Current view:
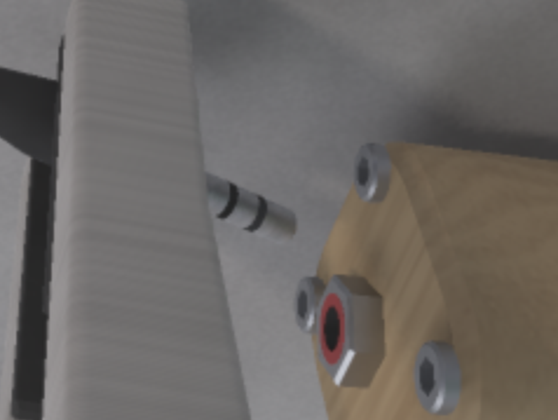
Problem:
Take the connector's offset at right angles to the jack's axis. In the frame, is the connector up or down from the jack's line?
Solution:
It's up from the line in the frame.
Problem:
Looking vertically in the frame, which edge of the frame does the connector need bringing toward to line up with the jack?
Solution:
The bottom edge
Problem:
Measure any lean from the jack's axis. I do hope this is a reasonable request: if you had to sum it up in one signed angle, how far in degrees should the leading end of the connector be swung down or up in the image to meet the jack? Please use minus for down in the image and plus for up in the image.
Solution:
+14°
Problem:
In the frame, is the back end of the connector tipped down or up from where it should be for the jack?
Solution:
up
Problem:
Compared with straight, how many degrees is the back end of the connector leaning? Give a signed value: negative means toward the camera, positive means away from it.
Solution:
-16°
